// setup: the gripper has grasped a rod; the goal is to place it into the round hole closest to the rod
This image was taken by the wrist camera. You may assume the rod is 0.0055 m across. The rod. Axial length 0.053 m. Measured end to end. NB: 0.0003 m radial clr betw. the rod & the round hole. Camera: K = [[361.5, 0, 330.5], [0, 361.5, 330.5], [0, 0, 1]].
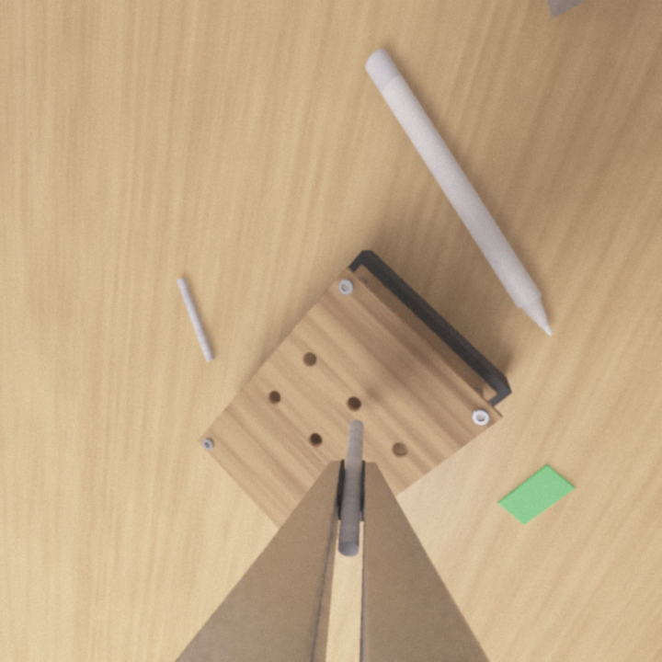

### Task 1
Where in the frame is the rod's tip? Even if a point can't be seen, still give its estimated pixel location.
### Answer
[356, 425]

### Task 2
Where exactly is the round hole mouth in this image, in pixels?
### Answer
[354, 403]

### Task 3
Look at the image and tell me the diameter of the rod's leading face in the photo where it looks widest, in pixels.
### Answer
14

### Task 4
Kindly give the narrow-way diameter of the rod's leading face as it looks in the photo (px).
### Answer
12

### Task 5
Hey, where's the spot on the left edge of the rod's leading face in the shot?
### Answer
[349, 425]

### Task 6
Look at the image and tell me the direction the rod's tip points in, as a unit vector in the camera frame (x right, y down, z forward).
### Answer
[0.11, -0.36, 0.93]

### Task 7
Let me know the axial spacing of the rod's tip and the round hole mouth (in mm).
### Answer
10.9

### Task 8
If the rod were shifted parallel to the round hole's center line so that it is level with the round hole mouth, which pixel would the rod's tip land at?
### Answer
[363, 413]

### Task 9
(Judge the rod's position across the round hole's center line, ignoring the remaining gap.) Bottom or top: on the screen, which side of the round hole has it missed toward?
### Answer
bottom

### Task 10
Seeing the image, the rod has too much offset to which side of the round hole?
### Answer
The right

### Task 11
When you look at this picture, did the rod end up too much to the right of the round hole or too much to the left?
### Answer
right

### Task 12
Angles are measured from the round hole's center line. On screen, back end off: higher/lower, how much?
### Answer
Lower, 9°

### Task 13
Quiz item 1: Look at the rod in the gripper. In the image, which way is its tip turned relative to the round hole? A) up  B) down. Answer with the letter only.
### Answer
A

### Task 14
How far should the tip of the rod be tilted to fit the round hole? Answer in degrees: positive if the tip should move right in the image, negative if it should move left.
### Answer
+13°
